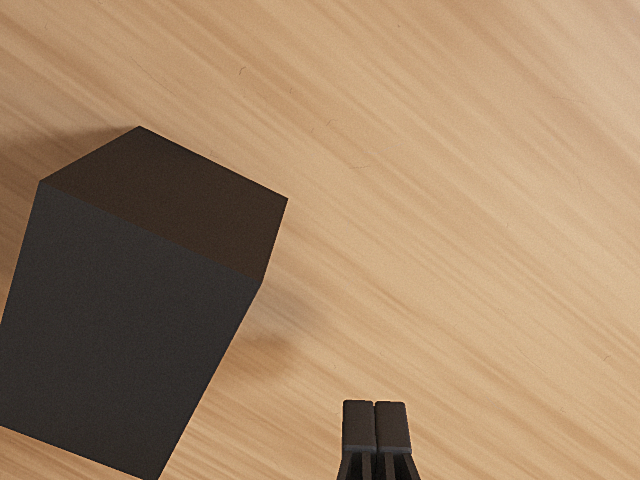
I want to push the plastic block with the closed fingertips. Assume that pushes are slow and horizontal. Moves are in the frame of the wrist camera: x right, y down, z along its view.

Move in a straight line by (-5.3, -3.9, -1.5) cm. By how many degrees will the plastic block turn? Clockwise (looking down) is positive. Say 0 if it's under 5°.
-31
